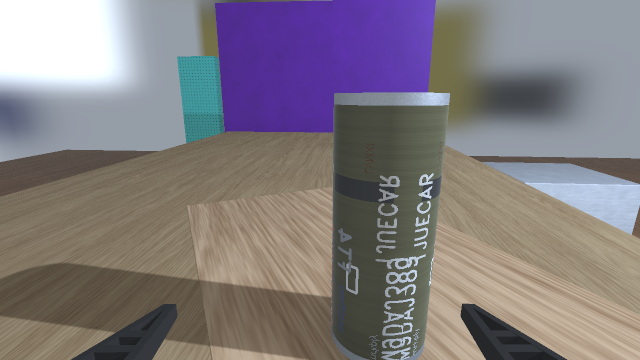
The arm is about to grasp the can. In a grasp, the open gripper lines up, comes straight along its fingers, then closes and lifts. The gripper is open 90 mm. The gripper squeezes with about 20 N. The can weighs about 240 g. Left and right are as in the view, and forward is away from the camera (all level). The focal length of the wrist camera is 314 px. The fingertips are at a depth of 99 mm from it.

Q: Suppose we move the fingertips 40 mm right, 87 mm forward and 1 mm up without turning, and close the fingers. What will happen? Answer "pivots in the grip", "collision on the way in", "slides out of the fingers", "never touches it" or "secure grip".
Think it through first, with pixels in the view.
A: Open fingertips: (310, 210) and (465, 210)
Their height above the table: 68 mm
Way in: clear.
The fingers overlap it by 44 mm from their tips.
Width at the pads: 52 mm
Once gripped, the pads press on it head-on.
Weight: about 240 g
Center of mass: (382, 224)
The pads can hold that.
Answer: secure grip

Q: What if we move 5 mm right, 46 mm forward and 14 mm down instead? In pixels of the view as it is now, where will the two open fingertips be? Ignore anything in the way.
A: (235, 272) and (426, 272)

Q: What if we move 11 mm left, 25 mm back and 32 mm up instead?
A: (54, 260) and (477, 260)
